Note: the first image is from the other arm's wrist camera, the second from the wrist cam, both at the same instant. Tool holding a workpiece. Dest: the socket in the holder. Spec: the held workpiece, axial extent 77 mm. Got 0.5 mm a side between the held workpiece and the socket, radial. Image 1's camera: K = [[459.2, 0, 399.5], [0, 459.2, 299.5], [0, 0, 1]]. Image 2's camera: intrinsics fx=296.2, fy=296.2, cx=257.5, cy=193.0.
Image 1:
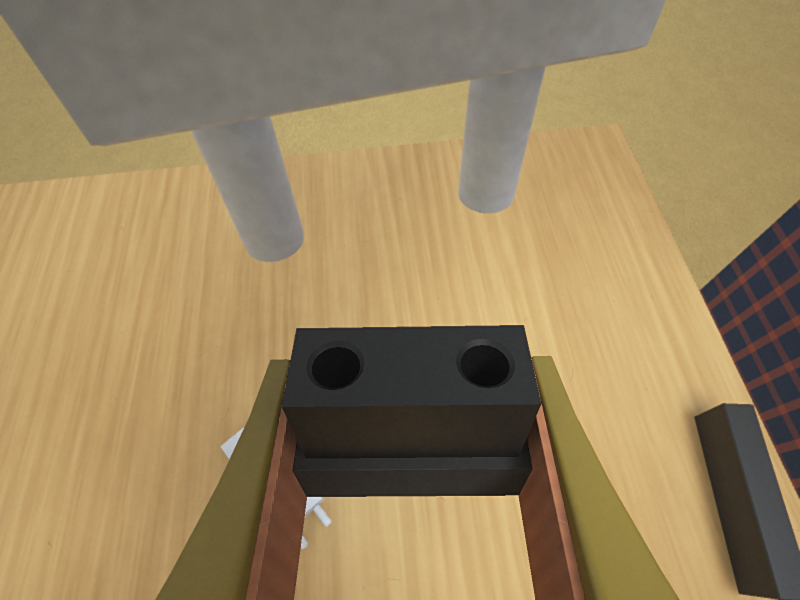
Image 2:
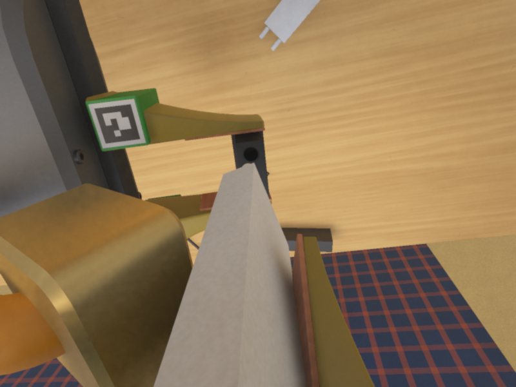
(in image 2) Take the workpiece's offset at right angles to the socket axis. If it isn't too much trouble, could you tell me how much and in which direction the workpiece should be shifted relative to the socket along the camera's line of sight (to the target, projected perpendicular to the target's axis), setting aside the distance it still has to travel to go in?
2 mm away from the camera
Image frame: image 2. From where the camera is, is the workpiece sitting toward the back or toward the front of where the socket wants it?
front
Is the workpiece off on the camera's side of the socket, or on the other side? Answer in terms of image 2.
the camera's side
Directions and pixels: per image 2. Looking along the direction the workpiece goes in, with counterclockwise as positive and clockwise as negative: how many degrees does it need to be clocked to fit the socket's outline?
-15°
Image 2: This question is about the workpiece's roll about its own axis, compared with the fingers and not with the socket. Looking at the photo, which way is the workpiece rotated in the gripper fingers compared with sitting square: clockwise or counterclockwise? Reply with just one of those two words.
counterclockwise
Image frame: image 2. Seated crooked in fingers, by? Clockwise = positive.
-20°
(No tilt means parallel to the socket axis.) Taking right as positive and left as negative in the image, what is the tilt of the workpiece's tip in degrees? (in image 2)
6°
